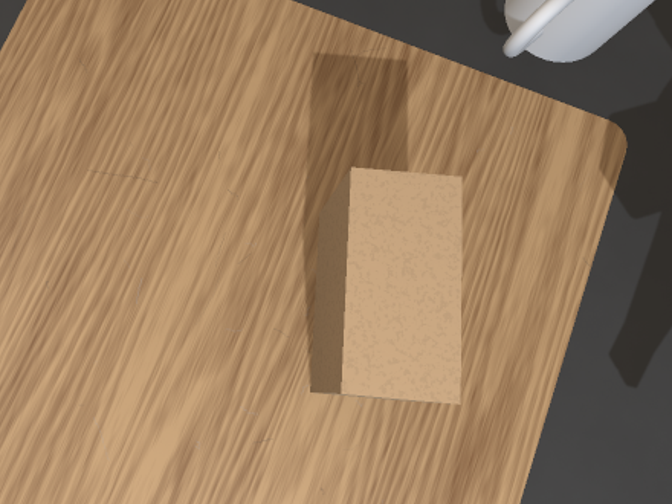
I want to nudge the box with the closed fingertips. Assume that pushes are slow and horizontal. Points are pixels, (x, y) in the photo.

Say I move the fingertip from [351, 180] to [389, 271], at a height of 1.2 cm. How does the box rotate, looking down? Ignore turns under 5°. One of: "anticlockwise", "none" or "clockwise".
clockwise
